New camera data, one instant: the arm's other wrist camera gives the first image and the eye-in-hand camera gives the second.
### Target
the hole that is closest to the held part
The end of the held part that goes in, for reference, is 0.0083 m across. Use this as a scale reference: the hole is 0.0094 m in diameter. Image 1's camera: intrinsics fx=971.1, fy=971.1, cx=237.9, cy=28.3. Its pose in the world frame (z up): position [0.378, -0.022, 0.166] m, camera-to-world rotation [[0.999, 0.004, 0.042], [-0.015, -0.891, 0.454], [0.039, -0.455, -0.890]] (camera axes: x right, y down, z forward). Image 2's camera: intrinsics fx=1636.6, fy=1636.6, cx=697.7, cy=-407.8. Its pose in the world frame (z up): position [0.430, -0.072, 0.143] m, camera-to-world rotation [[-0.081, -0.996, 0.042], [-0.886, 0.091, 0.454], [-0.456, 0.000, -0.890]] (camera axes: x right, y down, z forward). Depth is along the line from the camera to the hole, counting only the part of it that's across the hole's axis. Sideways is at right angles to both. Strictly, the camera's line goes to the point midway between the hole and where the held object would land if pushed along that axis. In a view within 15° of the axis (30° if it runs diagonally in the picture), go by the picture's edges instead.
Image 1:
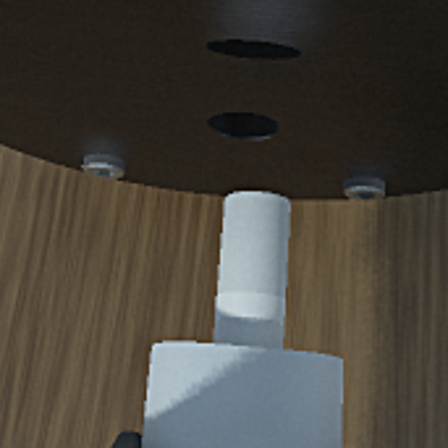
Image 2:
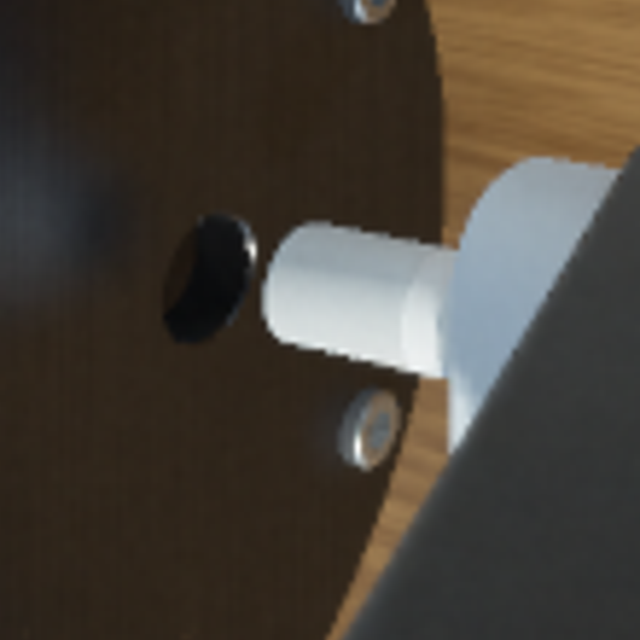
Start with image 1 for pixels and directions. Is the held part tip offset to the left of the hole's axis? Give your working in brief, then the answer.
Tip at [257, 200], hole at [244, 126]
Gap along the axis ≈ 10.2 mm
Pushed straight in, it lands at [263, 124]
Its miss has a component of 18.6 px to the right
Scale that way ≈ 7.65 px/mm
Offset = 18.6 / 7.65 = 2.4 mm
=> no

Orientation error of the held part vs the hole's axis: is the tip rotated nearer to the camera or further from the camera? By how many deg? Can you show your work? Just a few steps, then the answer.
If it were straight, the held part would be seen about 73° from end-on
It's seen about 75° from end-on
Its tail end leans 75 - 73 = 2° further from the camera, so its tip points nearer to the camera
=> 2° nearer

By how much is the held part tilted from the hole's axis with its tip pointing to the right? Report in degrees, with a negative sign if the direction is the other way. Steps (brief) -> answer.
Tip at [257, 200]
20 mm back along its center line: [246, 367]
If it were straight, that would be at [246, 366]
The difference has a component of 0.4 px to the right
At about 8.6 px/mm, that's 0.4 / 8.6 = 0.0 mm
Its tail end leans asin(0.0 / 20) = 0° that way
=> 0
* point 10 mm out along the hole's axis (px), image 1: [238, 200]
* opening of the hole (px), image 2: [209, 279]
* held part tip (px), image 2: [298, 280]
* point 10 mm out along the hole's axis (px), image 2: [309, 304]
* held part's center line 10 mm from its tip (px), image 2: [410, 304]
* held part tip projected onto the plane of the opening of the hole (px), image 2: [195, 255]

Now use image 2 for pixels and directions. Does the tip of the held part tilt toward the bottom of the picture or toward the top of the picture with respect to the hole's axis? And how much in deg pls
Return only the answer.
1° down
